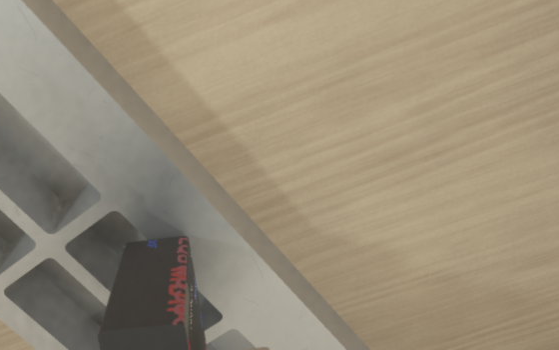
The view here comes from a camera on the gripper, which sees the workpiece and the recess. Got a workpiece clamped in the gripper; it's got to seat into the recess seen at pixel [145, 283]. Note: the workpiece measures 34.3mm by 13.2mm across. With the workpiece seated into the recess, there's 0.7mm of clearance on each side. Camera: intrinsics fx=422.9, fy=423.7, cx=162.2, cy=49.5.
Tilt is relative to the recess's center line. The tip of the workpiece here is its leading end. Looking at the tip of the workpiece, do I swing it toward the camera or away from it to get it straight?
Toward
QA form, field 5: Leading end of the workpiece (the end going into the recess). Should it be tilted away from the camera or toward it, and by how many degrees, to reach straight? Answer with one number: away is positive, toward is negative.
-10°
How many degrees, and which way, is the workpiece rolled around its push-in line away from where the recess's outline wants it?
30° clockwise.
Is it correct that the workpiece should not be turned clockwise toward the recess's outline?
Yes
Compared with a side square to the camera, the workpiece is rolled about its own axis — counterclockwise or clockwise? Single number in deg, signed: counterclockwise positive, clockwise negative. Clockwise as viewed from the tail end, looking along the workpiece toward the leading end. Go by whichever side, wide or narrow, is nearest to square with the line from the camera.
+14
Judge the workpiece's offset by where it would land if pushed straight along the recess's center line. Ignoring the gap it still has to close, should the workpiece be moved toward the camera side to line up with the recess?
Yes
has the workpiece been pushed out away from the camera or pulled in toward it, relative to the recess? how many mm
pushed out away from the camera, 5 mm
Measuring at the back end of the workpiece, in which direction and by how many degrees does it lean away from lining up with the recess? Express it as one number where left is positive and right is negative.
+5°
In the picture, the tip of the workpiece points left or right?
right
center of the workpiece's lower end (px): x=169, y=318
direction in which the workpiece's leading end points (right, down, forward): [0.08, -0.11, 0.99]
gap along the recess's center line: 4 mm
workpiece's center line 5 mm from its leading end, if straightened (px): x=169, y=341
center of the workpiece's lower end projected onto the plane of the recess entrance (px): x=169, y=303
